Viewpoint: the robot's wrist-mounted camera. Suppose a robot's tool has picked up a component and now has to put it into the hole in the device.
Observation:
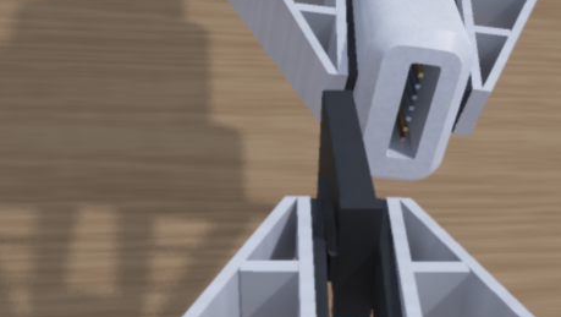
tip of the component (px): [334, 139]
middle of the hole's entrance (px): [412, 113]
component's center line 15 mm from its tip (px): [344, 197]
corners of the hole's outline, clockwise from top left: [410, 62], [442, 66], [414, 160], [385, 156]
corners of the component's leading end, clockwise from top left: [321, 88], [352, 89], [345, 184], [317, 184]
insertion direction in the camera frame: [-0.06, -0.67, 0.74]
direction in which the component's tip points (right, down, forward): [-0.10, -0.64, 0.76]
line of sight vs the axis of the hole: 34°
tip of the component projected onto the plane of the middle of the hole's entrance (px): [332, 118]
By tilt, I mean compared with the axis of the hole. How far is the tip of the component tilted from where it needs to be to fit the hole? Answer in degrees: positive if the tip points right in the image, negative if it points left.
-2°
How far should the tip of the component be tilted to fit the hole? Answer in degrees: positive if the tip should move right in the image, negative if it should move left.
+2°
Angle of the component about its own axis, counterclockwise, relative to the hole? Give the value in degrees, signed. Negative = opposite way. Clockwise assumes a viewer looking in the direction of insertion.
+7
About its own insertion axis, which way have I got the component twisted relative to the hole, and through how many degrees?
Counterclockwise, through 7 degrees.
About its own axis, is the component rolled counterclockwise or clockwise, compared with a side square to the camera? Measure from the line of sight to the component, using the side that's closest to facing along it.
clockwise
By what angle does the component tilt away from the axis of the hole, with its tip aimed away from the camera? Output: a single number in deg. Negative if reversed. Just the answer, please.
+2
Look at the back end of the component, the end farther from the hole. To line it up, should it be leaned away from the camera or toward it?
Away
